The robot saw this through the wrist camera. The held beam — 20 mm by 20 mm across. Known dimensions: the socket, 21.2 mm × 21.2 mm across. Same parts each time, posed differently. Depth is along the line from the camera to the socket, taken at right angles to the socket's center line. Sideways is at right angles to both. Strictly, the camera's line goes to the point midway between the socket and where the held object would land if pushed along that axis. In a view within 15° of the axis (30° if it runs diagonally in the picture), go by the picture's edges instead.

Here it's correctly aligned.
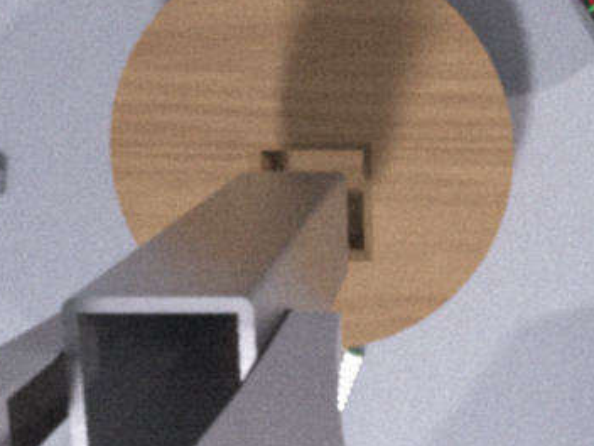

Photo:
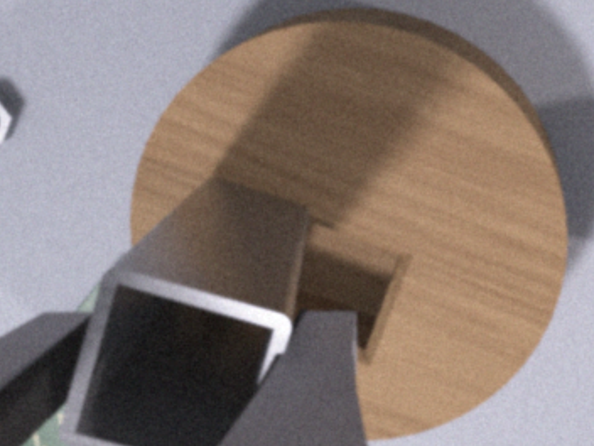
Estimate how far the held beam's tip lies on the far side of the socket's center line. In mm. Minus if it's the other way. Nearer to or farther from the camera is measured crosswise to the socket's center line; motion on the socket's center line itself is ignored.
-1.1
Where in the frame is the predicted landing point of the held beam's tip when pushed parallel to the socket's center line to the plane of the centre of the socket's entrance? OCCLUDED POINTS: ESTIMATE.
(248, 235)

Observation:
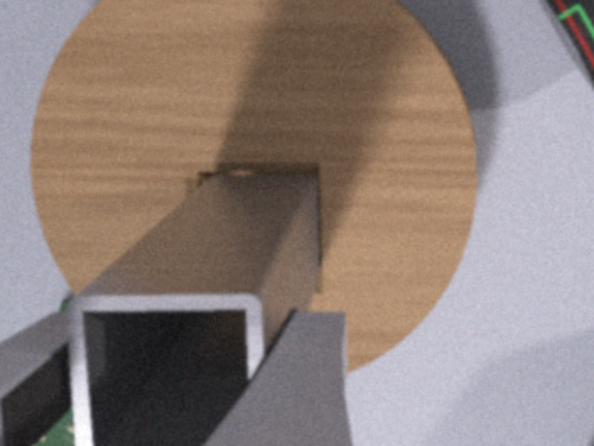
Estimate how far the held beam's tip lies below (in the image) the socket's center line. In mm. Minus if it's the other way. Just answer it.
-0.6
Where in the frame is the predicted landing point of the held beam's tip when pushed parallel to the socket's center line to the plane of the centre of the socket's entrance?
(266, 226)

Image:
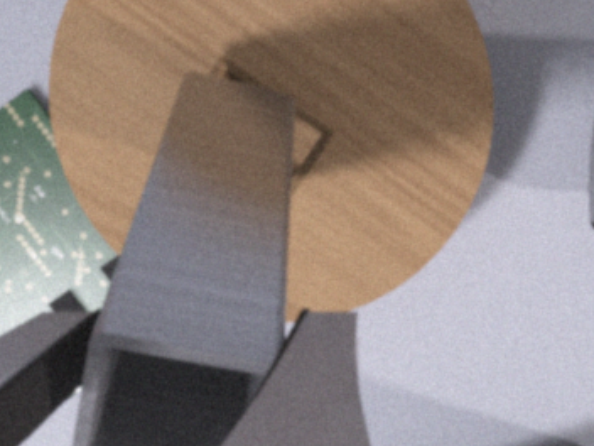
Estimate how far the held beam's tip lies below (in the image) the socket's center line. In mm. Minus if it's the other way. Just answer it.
-3.5
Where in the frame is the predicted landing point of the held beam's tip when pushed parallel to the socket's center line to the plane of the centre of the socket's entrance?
(239, 130)

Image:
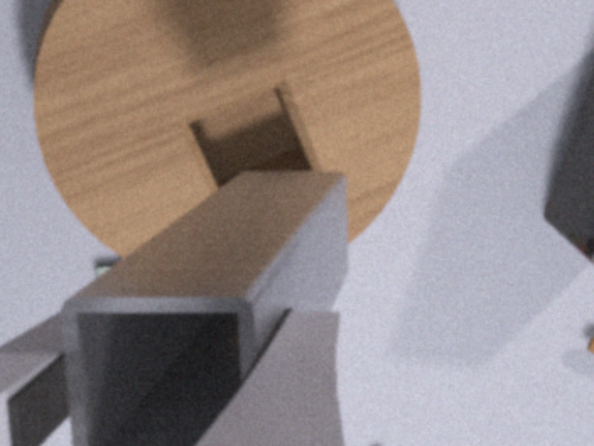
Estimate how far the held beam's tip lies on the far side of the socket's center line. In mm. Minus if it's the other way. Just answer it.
0.1
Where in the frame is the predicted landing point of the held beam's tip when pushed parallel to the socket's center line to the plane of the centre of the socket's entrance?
(253, 150)

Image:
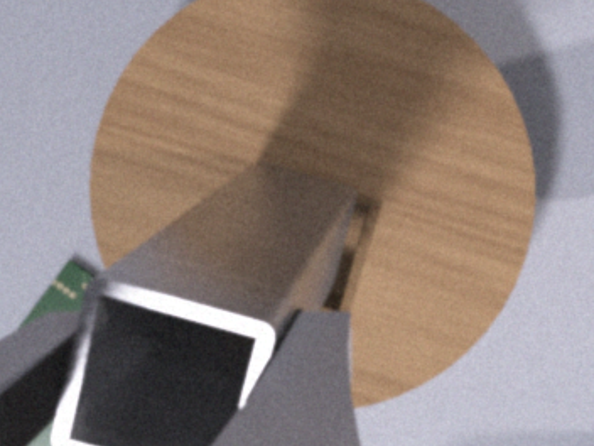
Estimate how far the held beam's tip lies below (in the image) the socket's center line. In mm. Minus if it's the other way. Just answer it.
-4.1
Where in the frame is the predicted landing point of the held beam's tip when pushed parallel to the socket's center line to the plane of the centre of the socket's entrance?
(294, 223)

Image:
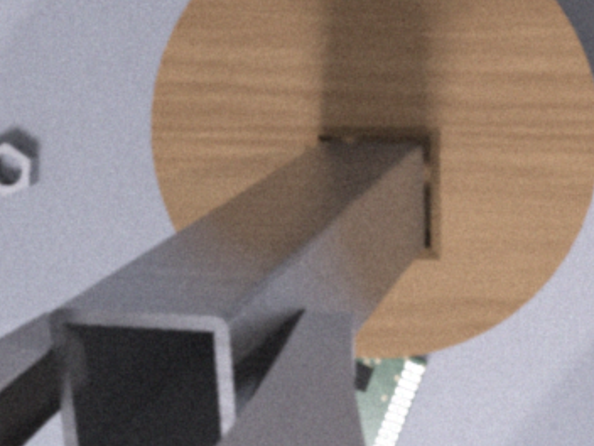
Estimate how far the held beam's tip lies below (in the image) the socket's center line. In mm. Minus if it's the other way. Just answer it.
0.1
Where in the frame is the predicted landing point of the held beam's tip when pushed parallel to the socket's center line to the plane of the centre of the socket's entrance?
(372, 194)

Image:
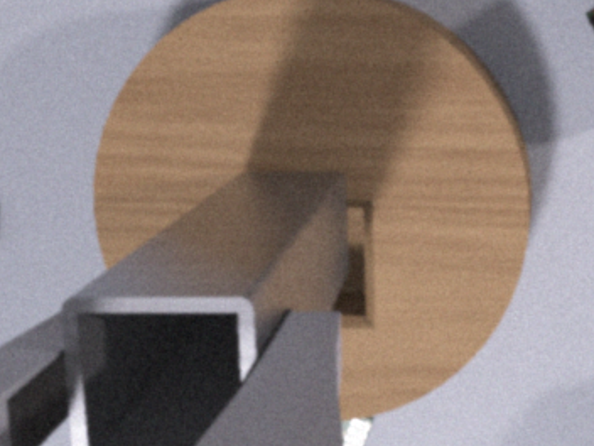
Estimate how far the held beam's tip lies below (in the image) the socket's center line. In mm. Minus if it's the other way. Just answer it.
-8.2
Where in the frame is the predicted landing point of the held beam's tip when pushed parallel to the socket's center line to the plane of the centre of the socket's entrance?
(297, 221)
